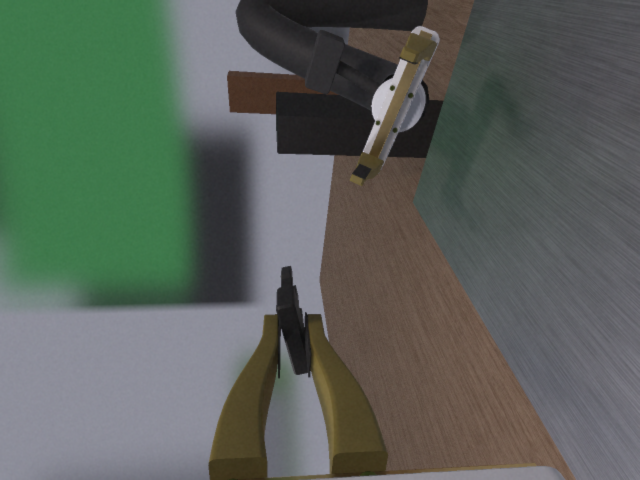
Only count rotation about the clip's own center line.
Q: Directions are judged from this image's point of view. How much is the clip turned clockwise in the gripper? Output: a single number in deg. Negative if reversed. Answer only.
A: -14
